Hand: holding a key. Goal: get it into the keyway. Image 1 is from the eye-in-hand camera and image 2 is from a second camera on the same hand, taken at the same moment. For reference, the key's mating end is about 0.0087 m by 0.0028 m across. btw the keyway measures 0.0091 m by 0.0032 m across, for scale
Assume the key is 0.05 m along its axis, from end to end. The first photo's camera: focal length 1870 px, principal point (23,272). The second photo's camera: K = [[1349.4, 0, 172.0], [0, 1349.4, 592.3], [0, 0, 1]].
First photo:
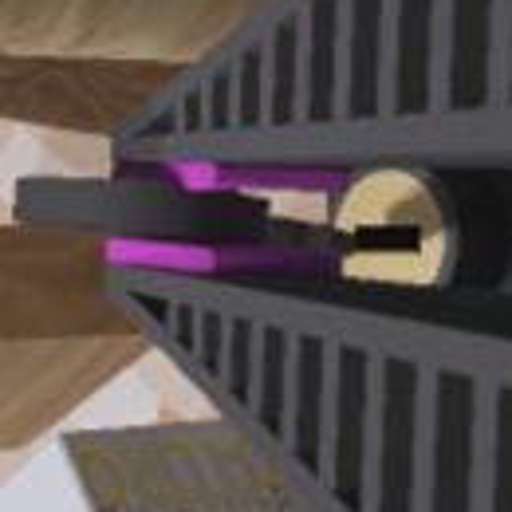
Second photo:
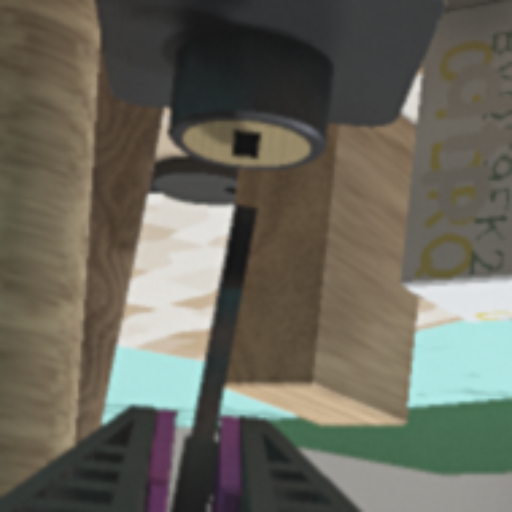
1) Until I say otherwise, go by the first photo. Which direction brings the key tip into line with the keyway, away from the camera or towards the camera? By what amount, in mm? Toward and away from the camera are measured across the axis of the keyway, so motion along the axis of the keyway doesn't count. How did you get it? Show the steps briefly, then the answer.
The first photo: tip at (344,244), keyway at (387,239)
The second photo: tip at (244,211), keyway at (246,144)
Let g be the gap along the axis, d the offset away from the first photo's camera, and s the offset downward in the first photo
s ≈ 0.6 mm
In the first photo it looks 4.4 mm out along the axis: 0.62 g + 0.79 d = 4.4
In the second photo it looks 7.3 mm out along the axis: 0.95 g + 0.33 d = 7.3
Solving: g = 7.9 mm, d = -0.6 mm
Final answer: 0.6 mm away
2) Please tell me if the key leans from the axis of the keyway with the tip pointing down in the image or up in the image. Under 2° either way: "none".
Down
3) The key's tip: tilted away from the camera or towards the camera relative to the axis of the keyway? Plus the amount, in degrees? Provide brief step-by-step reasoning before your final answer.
If it were straight, the key would be seen about 39° from end-on
It's seen about 27° from end-on
Its tail end leans 39 - 27 = 12° towards the camera, so its tip points away from the camera
Final answer: 12° away
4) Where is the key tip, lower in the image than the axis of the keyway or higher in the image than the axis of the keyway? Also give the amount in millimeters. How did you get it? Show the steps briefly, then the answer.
Tip at (344,244), keyway at (387,239)
Gap along the axis ≈ 7.9 mm
Pushed straight in, it lands at (392,245)
Its miss has a component of 5.8 px down in the image
Scale that way ≈ 9.3 px/mm
Offset = 5.8 / 9.3 = 0.6 mm
Final answer: 0.6 mm lower
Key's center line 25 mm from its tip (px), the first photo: (225,224)
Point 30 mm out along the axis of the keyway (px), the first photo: (193,237)
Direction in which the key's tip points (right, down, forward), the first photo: [0.59, 0.06, 0.81]
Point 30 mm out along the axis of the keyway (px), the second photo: (220,403)
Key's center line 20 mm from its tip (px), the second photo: (215,372)
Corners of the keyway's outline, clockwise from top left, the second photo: (233,129), (262,131), (258,158), (231,156)
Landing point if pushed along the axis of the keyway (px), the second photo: (251,142)
